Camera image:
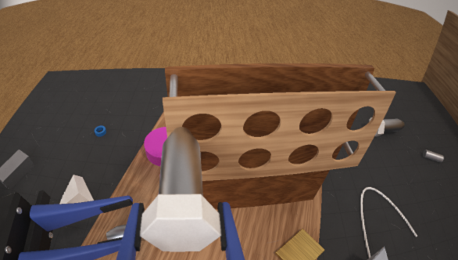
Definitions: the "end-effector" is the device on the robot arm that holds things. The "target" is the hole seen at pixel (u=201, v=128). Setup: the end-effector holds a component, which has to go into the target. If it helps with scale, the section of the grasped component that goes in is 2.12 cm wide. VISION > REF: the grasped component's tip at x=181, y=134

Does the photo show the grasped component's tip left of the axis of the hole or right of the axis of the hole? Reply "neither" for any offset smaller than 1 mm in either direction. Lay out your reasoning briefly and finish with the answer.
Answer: Tip at x=181, y=134, hole at x=201, y=128
Gap along the axis ≈ 6.1 mm
Pushed straight in, it lands at x=181, y=127
Its miss has a component of 20.4 px left
Scale that way ≈ 1.62 px/mm
Offset = 20.4 / 1.62 = 12.6 mm
Final answer: Left
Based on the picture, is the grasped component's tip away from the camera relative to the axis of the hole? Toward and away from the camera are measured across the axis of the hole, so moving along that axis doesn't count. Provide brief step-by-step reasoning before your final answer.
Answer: Tip at x=181, y=134, hole at x=201, y=128
Gap along the axis ≈ 6.1 mm
Pushed straight in, it lands at x=181, y=127
Its miss has a component of 2.2 px toward the camera
Scale that way ≈ 1.17 px/mm
Offset = 2.2 / 1.17 = 1.9 mm
Final answer: No
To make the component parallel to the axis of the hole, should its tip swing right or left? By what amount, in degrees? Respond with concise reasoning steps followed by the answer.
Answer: Tip at x=181, y=134
50 mm back along its center line: x=180, y=203
If it were straight, that would be at x=181, y=208
The difference has a component of 0.1 px left
At about 2.13 px/mm, that's 0.1 / 2.13 = 0.0 mm
Its back end leans asin(0.0 / 50) = 0° that way
Final answer: 0 degrees
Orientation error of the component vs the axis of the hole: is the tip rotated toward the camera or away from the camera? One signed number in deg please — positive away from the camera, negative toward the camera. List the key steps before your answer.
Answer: If it were straight, the component would be seen about 45° from end-on
It's seen about 40° from end-on
Its back end leans 45 - 40 = 5° toward the camera, so its tip points away from the camera
Final answer: +5
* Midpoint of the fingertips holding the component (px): x=180, y=205
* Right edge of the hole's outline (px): x=221, y=127
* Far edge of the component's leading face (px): x=181, y=141
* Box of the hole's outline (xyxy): [181, 113, 221, 142]
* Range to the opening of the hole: 16.6 cm
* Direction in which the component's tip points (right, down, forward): [0.00, -0.58, 0.81]
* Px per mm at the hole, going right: 1.6
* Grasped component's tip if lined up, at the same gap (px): x=202, y=135
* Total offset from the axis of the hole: 12.7 mm
